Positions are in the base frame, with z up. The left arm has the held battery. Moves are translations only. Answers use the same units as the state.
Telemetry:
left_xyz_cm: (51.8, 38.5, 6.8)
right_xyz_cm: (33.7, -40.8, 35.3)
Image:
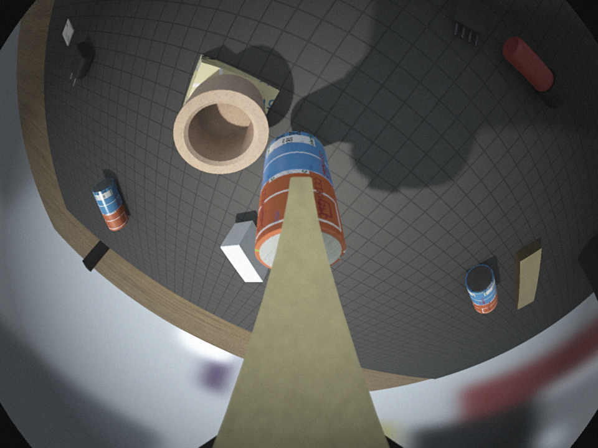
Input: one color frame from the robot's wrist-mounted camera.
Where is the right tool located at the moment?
(33.7, -40.8, 35.3)

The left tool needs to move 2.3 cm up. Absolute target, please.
(51.8, 38.5, 9.1)
